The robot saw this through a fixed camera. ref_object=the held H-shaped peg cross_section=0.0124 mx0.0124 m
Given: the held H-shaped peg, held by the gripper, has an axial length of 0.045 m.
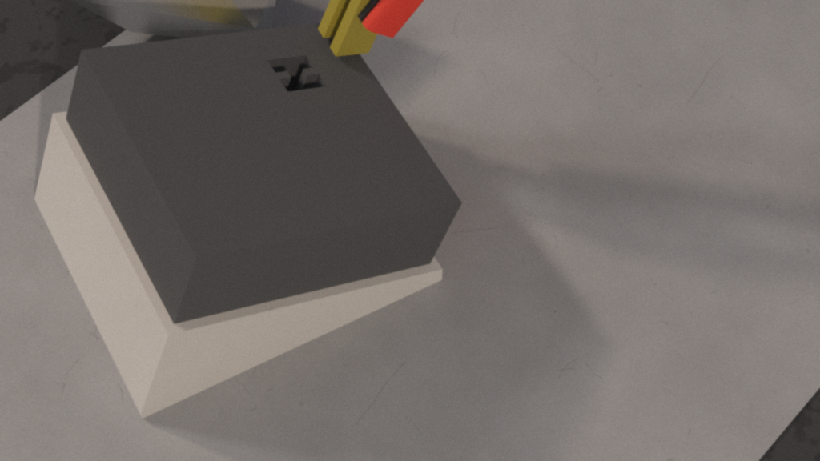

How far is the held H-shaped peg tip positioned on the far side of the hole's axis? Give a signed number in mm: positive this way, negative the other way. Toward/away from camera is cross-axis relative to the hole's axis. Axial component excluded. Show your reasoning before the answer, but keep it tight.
Leading end at (342, 42), hole at (297, 73)
Gap along the axis ≈ 1.0 mm
Pushed straight in, it lands at (341, 44)
Its miss has a component of 42.7 px to the far side
Scale that way ≈ 2.01 px/mm
Offset = 42.7 / 2.01 = 21.2 mm
So: 21.2
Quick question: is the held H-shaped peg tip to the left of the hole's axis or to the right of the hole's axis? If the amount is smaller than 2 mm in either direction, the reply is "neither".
Right
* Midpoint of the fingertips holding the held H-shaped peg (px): (361, 6)
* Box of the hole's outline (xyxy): [268, 55, 325, 91]
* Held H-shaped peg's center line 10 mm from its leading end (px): (353, 18)
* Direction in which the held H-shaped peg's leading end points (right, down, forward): [-0.36, 0.64, 0.68]
